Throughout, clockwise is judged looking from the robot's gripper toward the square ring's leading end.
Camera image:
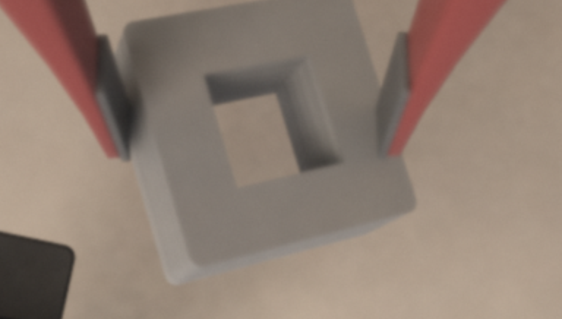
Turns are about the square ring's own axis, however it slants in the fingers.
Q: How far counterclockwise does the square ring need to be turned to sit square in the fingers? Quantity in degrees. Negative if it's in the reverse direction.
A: -17
